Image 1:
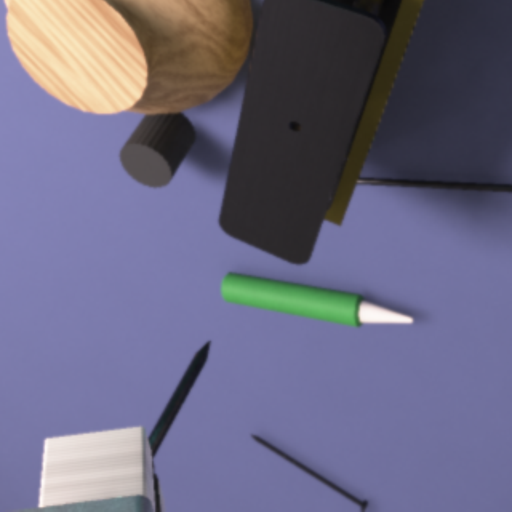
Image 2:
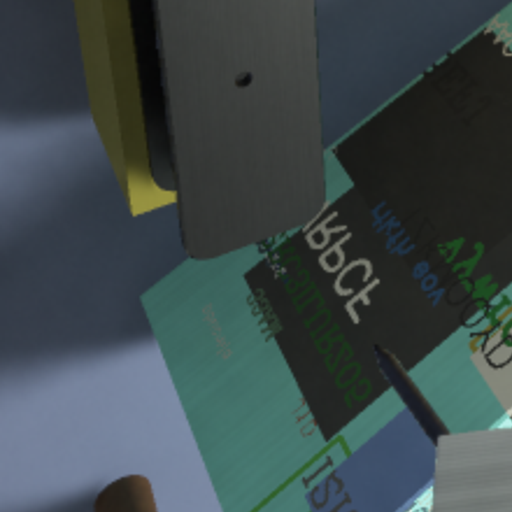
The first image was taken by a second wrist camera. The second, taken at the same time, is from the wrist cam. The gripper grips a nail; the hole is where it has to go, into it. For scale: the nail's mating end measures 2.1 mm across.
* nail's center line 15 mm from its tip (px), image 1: [164, 422]
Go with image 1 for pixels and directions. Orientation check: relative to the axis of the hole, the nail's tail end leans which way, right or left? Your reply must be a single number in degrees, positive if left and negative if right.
3.4
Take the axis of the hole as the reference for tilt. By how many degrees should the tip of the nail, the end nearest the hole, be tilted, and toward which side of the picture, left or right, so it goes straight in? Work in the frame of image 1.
3.4° to the left
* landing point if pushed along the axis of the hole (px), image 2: [224, 88]
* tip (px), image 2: [374, 344]
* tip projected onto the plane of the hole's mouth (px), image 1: [308, 129]
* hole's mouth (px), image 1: [294, 126]
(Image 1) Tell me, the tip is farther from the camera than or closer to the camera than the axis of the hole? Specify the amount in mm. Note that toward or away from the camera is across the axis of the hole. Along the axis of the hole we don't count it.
closer, 0.9 mm
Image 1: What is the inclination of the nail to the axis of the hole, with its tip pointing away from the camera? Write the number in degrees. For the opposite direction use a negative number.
-2.6
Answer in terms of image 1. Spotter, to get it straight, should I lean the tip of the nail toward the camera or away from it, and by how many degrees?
Away from the camera, 2.6°
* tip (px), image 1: [210, 341]
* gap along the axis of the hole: 53.0 mm
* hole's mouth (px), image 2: [243, 79]
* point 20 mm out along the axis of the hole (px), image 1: [262, 193]
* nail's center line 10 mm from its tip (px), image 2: [418, 406]
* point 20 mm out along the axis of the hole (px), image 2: [292, 159]
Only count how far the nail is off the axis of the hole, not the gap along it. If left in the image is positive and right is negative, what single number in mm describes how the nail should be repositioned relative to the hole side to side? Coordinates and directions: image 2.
-2.9 mm
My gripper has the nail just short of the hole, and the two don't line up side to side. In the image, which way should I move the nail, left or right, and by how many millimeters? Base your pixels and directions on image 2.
Right, 2.9 mm
